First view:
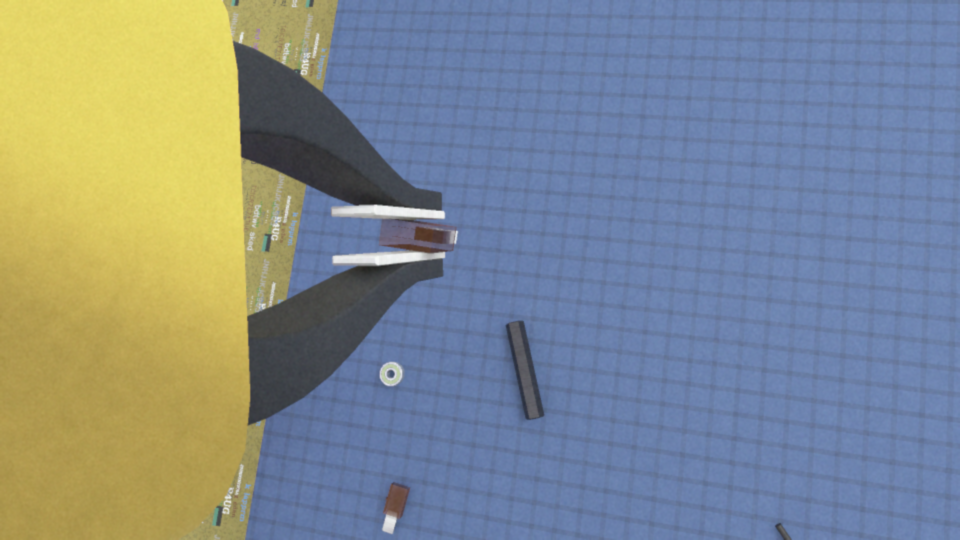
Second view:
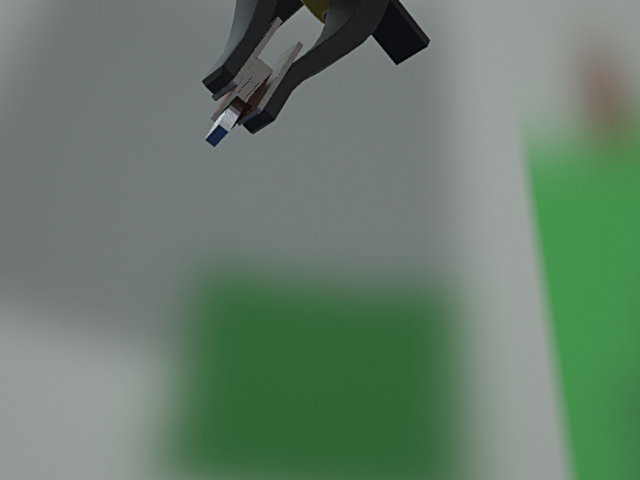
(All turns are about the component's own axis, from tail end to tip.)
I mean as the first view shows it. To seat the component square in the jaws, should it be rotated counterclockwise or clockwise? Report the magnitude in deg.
9 deg counterclockwise

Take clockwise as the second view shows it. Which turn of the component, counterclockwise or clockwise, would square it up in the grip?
Clockwise

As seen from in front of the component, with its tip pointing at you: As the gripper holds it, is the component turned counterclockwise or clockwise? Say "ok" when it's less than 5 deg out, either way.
Counterclockwise

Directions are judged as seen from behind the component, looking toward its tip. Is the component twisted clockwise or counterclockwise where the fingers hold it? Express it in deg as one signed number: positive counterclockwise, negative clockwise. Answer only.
-9
